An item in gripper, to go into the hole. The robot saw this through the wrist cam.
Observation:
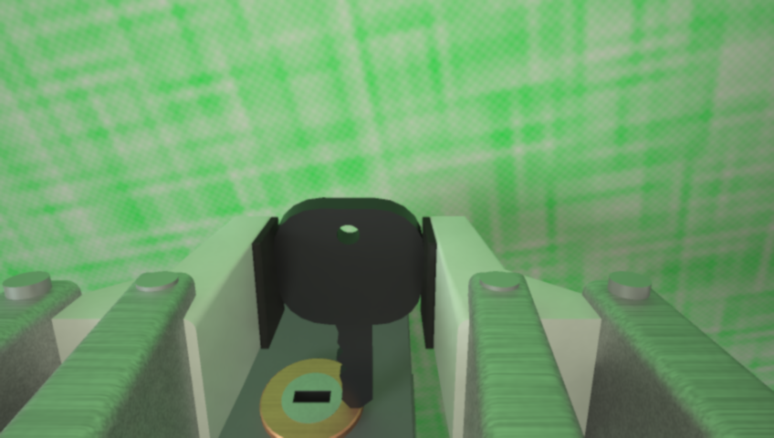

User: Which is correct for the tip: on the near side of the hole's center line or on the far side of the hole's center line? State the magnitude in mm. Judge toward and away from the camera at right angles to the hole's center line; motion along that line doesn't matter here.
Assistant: 3.4 mm to the near side
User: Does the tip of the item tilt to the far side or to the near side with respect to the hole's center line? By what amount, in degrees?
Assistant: 0 degrees
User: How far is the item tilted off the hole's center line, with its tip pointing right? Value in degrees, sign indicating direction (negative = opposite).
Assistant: 0
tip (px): x=355, y=403
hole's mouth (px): x=312, y=396
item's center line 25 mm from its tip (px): x=352, y=321
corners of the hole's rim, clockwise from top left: x=294, y=390, x=331, y=390, x=329, y=403, x=292, y=403
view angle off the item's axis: 38 degrees
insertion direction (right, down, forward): [0.00, 0.84, 0.54]
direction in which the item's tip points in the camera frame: [-0.01, 0.84, 0.54]
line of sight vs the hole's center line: 39 degrees
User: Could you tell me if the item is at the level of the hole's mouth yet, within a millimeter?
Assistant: yes
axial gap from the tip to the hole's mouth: 0.2 mm
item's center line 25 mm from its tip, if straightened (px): x=351, y=321
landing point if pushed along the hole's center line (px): x=355, y=403
